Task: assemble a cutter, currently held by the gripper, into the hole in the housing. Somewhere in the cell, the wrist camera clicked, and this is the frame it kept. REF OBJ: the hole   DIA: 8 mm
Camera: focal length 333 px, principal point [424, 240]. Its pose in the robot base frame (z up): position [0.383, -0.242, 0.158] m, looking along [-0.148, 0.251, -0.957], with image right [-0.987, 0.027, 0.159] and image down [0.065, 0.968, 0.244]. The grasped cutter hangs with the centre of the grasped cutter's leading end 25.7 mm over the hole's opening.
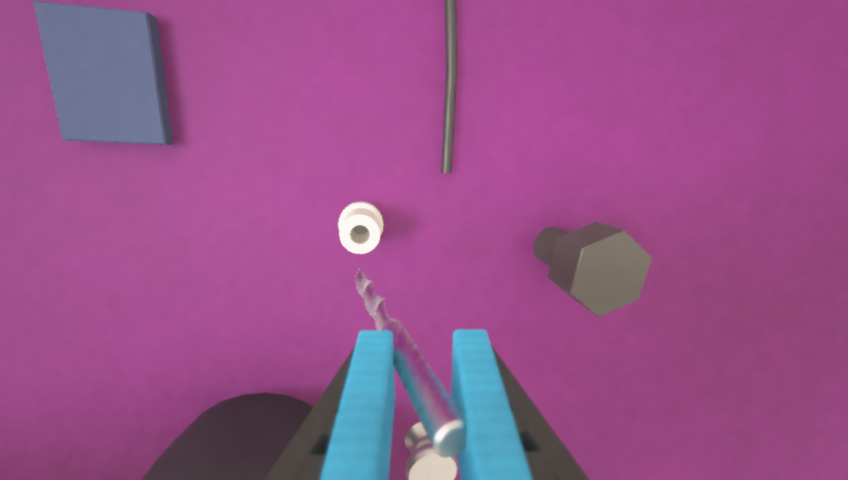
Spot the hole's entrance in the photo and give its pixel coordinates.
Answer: [360, 234]
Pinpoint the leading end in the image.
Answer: [360, 277]
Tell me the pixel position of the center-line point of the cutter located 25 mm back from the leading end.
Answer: [377, 306]
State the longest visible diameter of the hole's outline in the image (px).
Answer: 20
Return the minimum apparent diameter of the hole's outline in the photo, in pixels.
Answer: 19
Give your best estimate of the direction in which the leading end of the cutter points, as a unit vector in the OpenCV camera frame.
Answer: [-0.35, -0.21, 0.91]
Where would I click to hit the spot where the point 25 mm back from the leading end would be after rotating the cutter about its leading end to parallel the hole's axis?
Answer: [358, 310]
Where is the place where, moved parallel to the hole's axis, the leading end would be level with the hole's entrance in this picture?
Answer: [362, 255]
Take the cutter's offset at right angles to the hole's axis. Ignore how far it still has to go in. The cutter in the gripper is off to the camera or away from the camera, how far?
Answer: Away from the camera, 8 mm.
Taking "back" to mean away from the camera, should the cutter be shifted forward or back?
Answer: forward
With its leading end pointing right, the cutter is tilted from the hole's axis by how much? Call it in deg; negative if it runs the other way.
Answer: -11
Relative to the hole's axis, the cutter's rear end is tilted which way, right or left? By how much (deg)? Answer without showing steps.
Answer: 11 degrees right
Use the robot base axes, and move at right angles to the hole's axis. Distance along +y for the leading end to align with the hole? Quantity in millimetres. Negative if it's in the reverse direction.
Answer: -9
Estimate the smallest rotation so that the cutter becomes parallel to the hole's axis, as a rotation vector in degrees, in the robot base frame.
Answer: [-1, 11, 0]
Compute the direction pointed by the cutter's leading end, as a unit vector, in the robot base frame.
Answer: [0.20, 0.02, -0.98]
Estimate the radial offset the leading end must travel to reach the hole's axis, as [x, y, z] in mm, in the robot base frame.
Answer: [0.1, -8.5, 0.0]
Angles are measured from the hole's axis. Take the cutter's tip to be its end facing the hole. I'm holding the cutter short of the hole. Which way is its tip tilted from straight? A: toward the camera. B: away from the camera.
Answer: B
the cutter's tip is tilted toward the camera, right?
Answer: no
